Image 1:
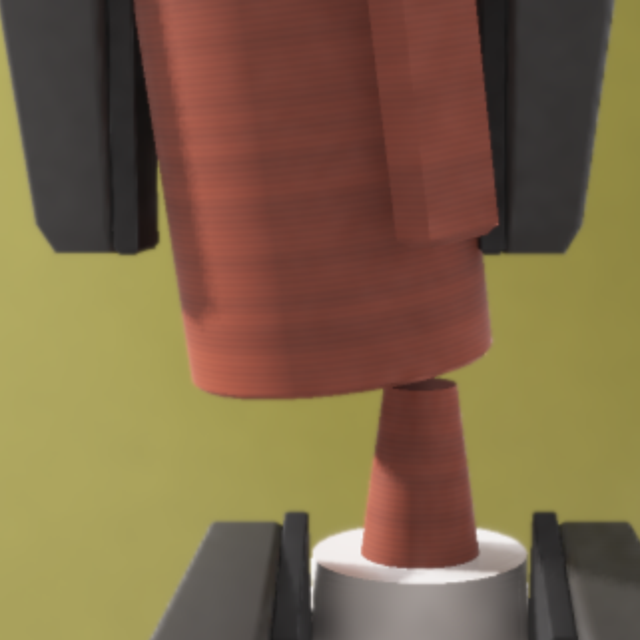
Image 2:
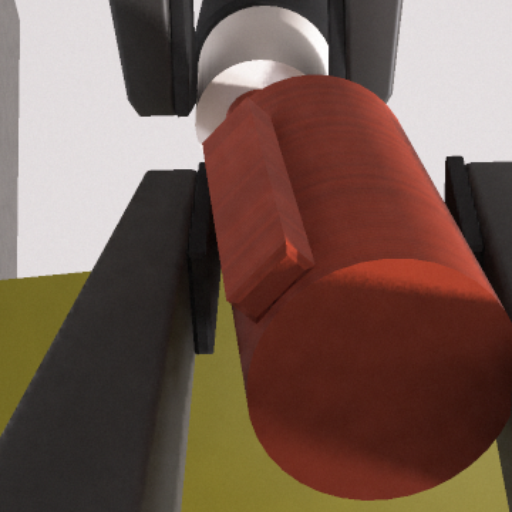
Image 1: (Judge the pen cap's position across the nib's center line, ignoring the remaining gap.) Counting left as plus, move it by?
-4.5 mm

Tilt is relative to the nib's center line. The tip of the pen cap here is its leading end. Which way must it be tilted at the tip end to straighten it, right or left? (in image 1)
left

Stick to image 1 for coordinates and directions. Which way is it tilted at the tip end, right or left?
right

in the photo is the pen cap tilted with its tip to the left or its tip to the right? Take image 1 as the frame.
right
